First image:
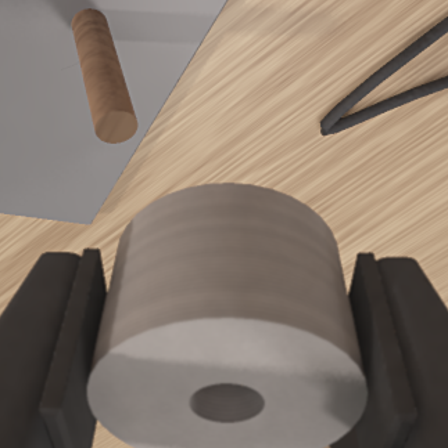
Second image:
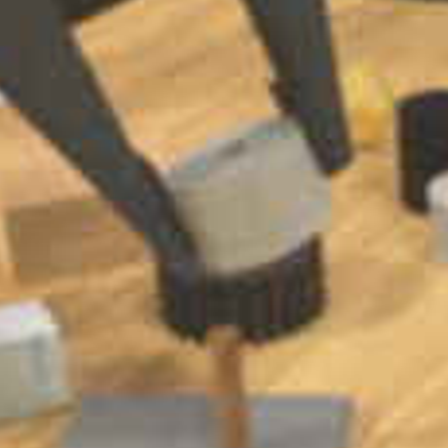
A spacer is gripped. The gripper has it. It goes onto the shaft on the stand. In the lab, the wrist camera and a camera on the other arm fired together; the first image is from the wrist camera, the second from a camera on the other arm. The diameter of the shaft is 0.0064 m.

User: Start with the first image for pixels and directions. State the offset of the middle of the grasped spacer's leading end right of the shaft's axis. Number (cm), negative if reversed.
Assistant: 0.90

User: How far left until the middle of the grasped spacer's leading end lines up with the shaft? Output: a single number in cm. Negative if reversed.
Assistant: 0.90

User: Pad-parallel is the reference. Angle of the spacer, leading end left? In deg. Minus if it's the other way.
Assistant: 0.0

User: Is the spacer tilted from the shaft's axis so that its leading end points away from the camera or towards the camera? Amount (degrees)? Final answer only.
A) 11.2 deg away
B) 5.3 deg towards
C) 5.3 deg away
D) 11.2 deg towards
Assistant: A

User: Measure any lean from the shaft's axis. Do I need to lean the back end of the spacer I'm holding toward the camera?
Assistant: No.

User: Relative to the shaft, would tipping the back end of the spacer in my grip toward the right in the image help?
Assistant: Yes

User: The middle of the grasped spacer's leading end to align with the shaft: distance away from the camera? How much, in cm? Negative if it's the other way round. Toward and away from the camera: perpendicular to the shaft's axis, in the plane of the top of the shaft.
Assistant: -0.81

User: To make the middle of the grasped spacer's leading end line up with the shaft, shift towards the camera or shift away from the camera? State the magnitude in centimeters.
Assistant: 0.81 cm towards

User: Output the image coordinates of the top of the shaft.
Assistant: [116, 127]

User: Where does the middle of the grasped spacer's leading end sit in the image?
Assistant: [227, 265]

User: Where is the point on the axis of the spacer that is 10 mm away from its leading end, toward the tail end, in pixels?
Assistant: [227, 328]

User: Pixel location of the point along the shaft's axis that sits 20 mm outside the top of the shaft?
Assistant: [143, 231]

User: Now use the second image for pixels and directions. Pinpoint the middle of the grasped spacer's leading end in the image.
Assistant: [269, 233]

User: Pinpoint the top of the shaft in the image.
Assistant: [223, 332]

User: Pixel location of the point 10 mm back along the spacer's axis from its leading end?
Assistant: [248, 192]

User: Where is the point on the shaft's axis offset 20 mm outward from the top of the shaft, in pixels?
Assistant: [213, 247]

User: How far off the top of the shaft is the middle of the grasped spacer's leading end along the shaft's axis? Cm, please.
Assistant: 2.36 cm

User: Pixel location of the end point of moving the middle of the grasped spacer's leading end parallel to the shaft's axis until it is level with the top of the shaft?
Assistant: [278, 334]

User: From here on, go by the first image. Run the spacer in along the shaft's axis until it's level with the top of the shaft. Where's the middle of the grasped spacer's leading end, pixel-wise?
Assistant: [183, 146]
